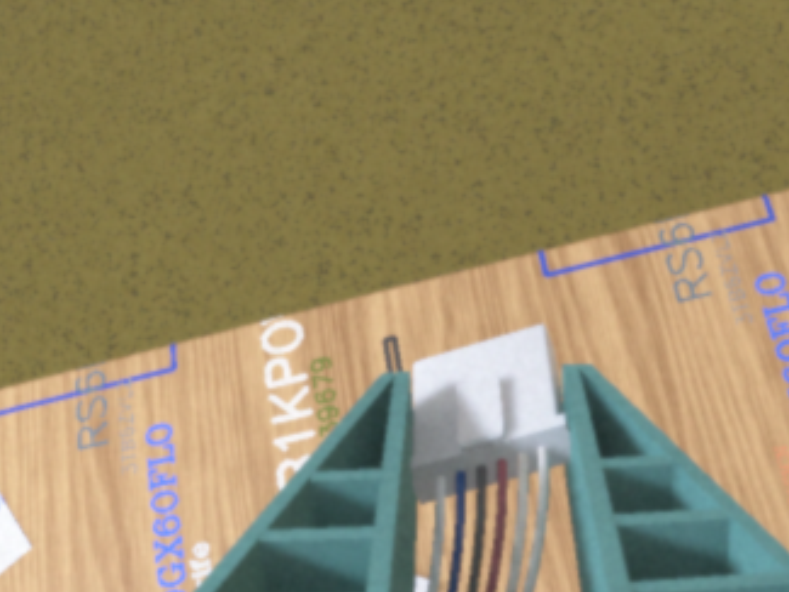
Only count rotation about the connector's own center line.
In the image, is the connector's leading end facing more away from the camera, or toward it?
Away

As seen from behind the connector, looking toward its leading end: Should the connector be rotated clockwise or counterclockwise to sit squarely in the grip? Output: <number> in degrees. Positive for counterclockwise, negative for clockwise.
-16.1
